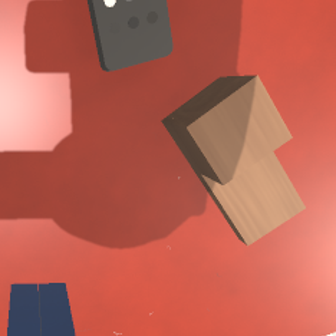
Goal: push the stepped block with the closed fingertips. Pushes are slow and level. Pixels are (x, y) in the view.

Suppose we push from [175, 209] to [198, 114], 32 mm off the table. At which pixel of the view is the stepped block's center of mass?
[231, 148]

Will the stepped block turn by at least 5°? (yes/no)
yes
